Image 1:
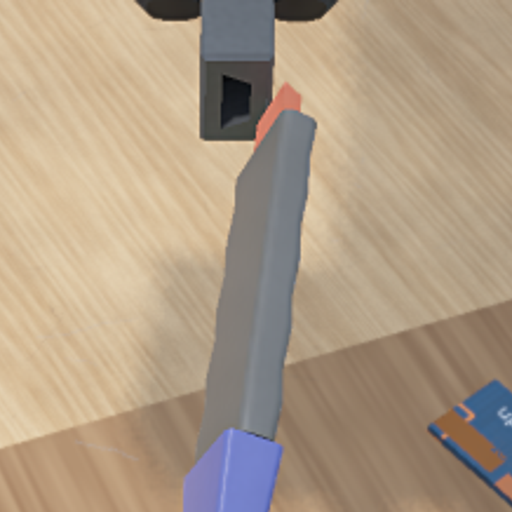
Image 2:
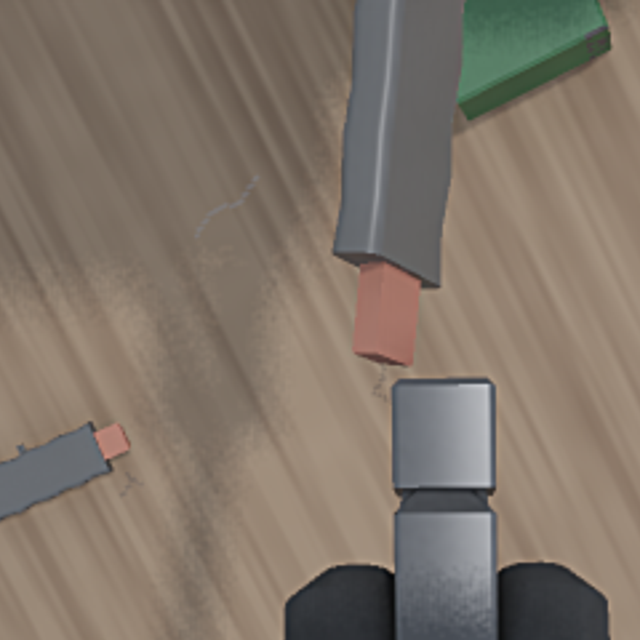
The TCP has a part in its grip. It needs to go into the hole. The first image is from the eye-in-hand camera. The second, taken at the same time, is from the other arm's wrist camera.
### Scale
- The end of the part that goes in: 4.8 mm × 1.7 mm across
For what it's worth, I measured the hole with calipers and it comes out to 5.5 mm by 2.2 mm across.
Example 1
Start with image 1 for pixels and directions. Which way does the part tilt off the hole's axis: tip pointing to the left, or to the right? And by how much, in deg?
6° right

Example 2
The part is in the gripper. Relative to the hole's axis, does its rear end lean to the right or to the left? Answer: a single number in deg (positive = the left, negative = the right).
6

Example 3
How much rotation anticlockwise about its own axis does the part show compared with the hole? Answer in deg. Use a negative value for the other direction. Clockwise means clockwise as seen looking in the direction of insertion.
-23

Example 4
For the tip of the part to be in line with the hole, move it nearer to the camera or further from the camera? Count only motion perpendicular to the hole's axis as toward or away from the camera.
further
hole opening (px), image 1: [235, 102]
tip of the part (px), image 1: [282, 105]
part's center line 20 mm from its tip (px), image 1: [251, 324]
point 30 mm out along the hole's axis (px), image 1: [233, 440]
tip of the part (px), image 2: [379, 359]
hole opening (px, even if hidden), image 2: [443, 387]
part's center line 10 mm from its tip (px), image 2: [397, 169]
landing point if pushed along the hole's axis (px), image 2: [380, 385]
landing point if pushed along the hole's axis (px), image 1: [281, 91]

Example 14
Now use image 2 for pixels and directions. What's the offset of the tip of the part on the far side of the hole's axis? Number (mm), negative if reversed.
-1.0
